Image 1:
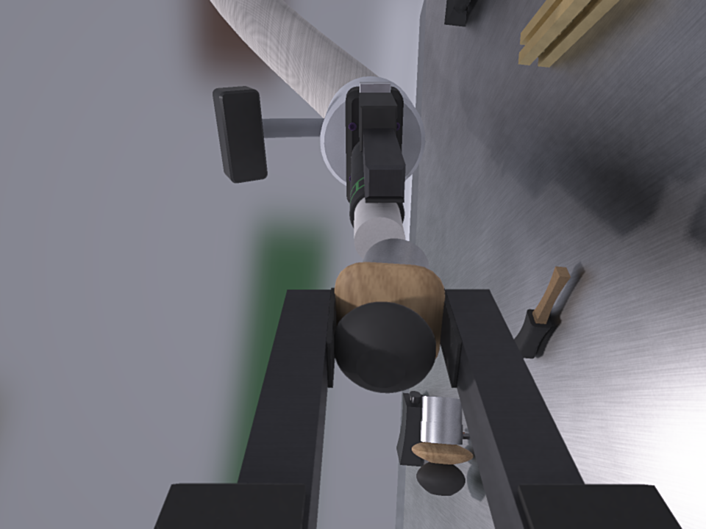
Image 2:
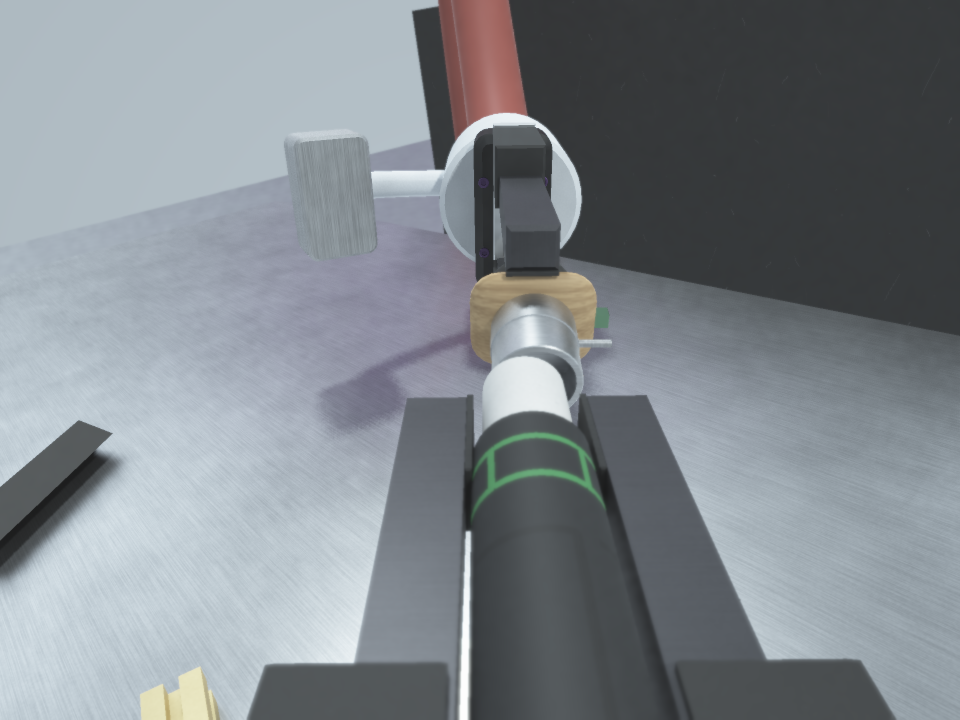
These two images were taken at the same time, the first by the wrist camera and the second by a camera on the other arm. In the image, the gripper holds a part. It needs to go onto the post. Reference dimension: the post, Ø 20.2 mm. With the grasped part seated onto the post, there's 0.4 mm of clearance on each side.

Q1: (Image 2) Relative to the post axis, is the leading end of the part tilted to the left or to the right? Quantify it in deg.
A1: 2.5 deg left
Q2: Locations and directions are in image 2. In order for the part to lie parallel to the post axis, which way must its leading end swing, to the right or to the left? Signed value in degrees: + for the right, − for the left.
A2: 2.5
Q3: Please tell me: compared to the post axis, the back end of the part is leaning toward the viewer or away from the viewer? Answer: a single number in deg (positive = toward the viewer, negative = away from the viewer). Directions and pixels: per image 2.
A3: 7.8
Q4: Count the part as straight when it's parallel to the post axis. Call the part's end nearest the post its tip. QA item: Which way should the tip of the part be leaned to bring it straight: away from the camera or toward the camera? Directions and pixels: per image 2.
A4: The tip should be leaned 7.8° toward the camera.
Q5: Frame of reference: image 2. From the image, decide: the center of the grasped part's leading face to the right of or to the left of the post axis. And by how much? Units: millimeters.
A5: 3.9 mm right
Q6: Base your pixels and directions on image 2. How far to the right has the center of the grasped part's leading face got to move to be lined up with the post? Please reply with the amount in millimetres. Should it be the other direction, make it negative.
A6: -3.9
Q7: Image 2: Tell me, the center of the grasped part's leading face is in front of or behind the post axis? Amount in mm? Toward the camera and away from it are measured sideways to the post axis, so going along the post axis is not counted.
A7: 5.9 mm behind
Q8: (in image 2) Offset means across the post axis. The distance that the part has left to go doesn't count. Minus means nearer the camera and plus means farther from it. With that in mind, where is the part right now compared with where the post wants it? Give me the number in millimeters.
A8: +5.9 mm
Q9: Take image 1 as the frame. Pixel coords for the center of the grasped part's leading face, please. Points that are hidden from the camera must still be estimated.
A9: (395, 268)
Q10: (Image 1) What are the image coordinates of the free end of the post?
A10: (379, 241)
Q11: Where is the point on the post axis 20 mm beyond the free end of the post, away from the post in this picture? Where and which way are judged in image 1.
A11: (382, 264)
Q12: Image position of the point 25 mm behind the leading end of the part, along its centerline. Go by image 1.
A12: (390, 305)
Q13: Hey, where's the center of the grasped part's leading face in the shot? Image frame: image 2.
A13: (537, 384)
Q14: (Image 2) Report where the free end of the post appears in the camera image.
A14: (523, 393)
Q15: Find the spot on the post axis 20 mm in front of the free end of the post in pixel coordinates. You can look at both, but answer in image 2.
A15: (519, 356)
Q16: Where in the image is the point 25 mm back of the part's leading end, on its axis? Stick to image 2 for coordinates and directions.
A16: (533, 333)
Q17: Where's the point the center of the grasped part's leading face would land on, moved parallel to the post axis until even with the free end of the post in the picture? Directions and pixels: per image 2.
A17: (541, 411)
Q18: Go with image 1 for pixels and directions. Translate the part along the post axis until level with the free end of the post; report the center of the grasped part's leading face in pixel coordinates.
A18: (392, 252)
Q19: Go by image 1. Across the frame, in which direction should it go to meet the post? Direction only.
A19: left
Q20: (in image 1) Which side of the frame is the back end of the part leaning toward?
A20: Left
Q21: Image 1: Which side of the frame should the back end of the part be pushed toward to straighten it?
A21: Right
